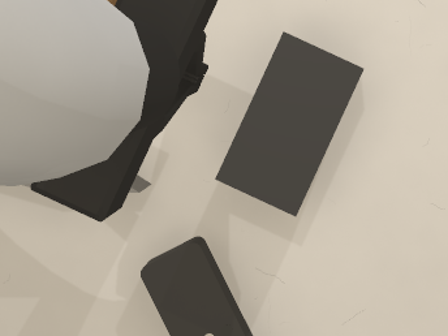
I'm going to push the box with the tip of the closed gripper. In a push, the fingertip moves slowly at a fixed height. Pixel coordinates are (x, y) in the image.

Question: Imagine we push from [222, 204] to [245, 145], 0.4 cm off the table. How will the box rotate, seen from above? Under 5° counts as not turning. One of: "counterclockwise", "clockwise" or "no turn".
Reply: clockwise
